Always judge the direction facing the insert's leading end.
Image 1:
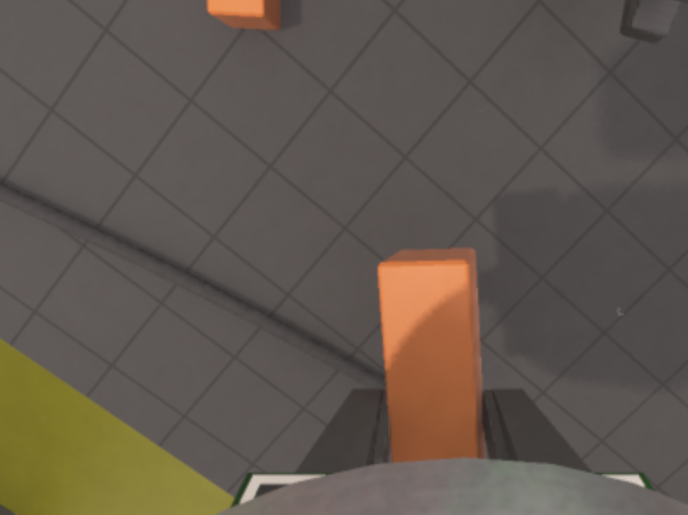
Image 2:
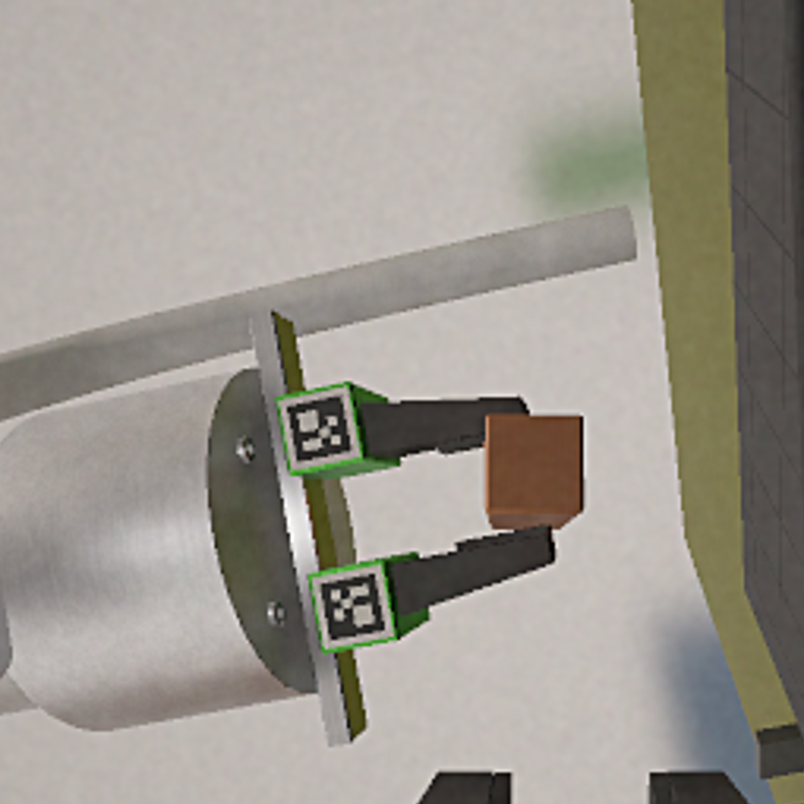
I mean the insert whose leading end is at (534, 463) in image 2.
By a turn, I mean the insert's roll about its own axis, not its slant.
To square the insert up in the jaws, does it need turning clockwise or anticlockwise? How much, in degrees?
anticlockwise, 11.0°
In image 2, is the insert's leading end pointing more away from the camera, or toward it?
toward
